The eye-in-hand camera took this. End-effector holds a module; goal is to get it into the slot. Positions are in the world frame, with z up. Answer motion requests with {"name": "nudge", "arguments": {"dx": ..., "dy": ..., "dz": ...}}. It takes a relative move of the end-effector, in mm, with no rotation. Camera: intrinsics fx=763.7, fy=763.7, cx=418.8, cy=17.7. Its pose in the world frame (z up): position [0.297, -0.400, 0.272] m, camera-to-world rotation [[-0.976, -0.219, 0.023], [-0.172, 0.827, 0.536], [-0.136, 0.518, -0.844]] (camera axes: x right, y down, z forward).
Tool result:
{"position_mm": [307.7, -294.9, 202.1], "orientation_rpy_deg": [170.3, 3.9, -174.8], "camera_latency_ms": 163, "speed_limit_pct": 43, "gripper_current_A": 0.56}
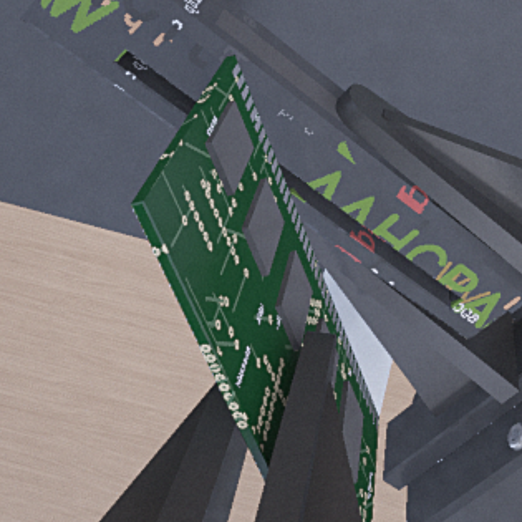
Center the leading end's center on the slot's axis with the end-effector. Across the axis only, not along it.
{"name": "nudge", "arguments": {"dx": 3.6, "dy": -5.5, "dz": -0.4}}

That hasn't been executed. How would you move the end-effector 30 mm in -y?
{"name": "nudge", "arguments": {"dx": 0.0, "dy": -30.0, "dz": 0.0}}
